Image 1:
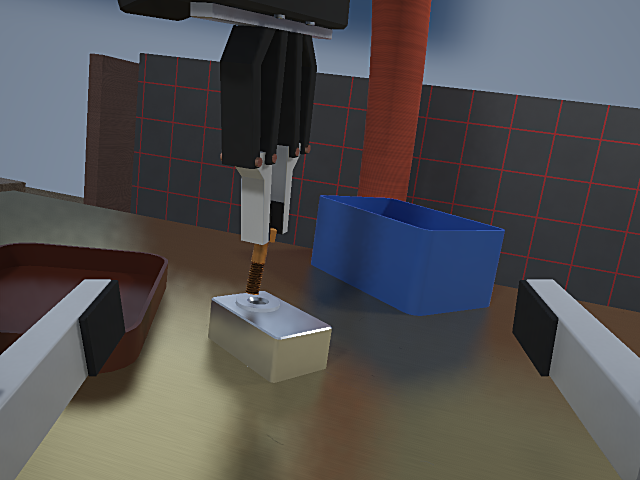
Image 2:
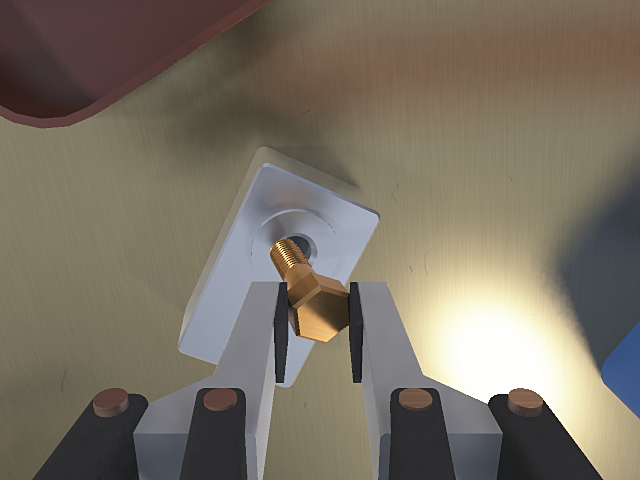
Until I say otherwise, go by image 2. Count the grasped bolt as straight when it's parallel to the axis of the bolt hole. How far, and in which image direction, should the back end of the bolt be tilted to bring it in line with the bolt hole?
9° to the left
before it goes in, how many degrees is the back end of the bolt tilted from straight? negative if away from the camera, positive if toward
-2°
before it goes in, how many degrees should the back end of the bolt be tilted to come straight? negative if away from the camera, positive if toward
+2°
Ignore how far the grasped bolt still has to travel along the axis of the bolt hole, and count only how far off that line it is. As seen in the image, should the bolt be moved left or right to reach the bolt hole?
Right
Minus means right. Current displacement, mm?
3.1 mm
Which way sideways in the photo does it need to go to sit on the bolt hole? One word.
right
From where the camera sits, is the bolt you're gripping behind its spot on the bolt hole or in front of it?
In front
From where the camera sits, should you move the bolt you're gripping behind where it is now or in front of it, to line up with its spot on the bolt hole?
Behind
